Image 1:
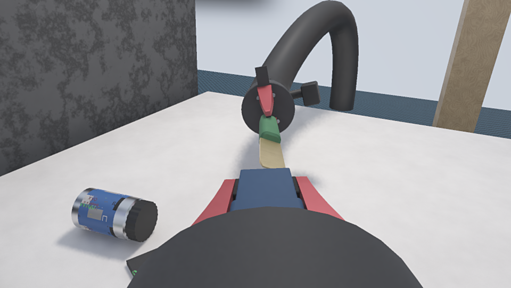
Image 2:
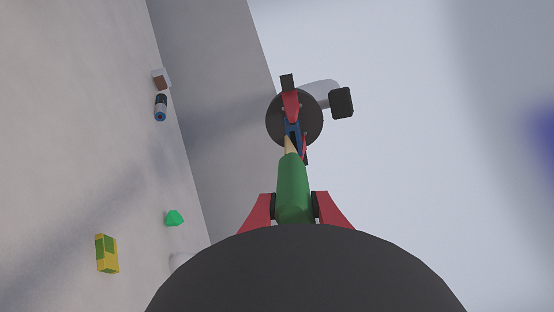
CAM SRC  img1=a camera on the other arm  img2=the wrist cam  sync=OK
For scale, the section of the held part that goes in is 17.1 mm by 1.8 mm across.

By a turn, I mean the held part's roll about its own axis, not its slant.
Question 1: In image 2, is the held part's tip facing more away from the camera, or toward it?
Away

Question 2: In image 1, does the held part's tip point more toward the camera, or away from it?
Toward

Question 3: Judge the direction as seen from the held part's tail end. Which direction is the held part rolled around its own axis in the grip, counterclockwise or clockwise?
Counterclockwise
